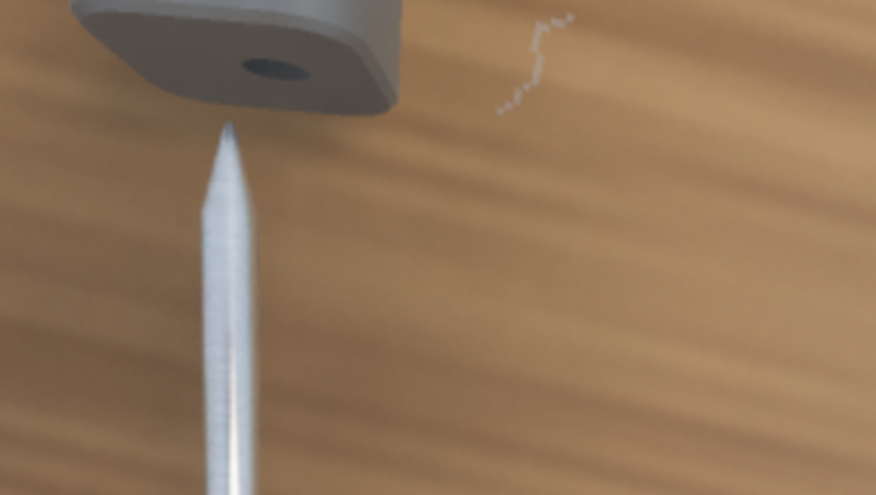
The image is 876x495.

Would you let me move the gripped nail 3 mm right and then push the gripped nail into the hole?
No. Swing the gripped nail's back end 5° towards the camera, pivoting on its leading end. Then make that move, and guide it straight in.

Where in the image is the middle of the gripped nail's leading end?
(229, 123)

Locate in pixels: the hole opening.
(275, 70)

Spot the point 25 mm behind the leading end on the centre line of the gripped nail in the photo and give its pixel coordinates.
(232, 488)

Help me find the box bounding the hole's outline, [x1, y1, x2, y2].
[242, 59, 309, 80]

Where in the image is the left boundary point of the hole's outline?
(241, 64)

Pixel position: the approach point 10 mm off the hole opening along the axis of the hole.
(273, 223)

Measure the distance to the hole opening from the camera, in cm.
9.8 cm

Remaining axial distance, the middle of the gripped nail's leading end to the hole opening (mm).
4 mm

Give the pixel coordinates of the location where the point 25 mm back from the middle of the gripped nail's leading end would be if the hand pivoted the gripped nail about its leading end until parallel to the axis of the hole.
(225, 490)

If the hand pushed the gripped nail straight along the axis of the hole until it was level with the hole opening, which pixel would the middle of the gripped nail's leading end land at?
(229, 62)

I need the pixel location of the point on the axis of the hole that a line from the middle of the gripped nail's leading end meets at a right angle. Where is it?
(274, 130)
